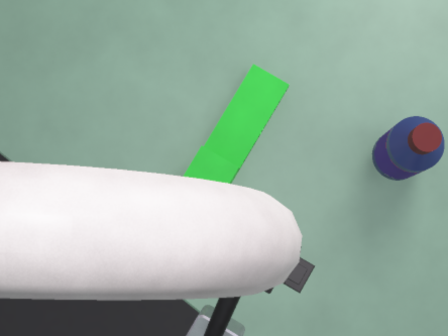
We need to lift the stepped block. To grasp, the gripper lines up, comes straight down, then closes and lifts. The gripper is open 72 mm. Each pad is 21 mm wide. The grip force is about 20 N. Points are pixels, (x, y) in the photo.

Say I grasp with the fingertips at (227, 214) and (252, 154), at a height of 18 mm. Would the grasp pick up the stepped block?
No.
